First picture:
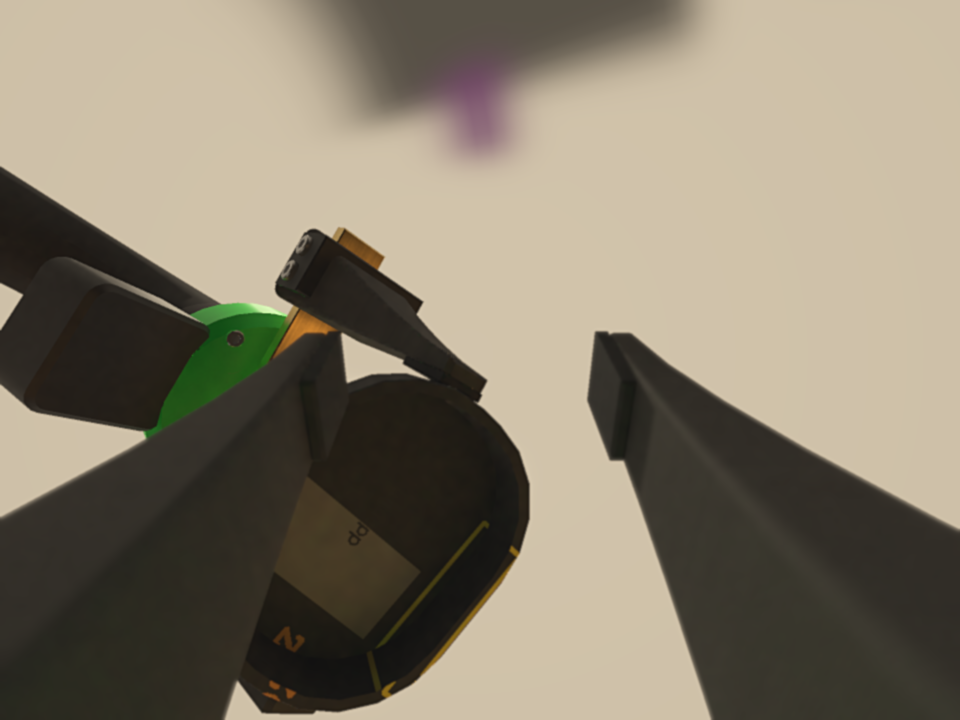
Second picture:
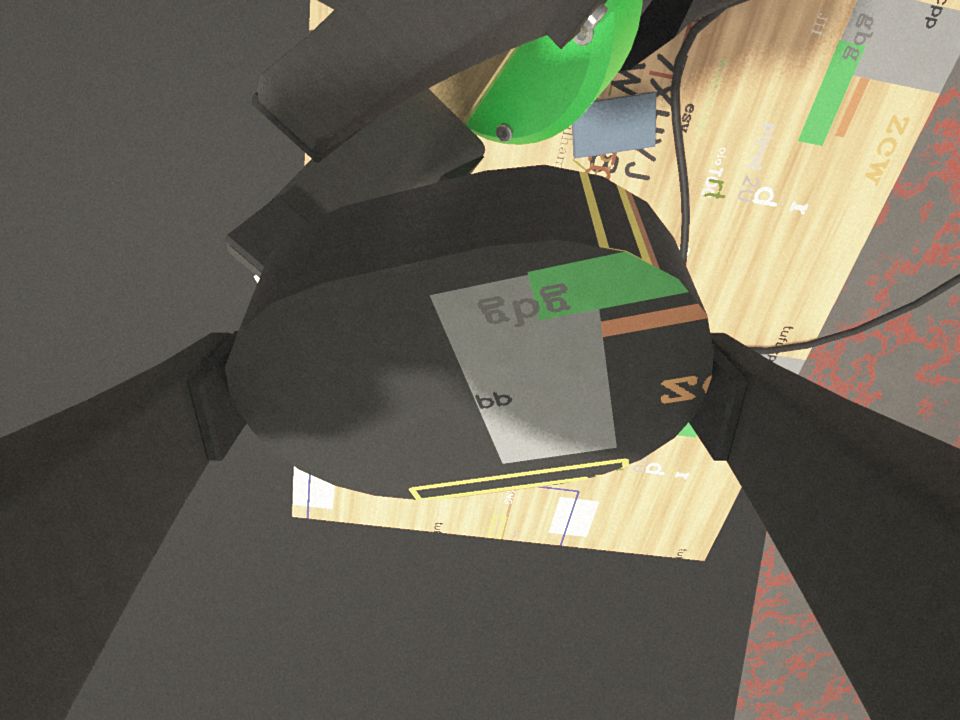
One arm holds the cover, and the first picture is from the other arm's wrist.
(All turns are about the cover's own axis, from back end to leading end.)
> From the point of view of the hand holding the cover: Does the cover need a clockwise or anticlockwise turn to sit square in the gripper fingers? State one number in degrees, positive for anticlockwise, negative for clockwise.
-15

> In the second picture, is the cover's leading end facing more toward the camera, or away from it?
Away
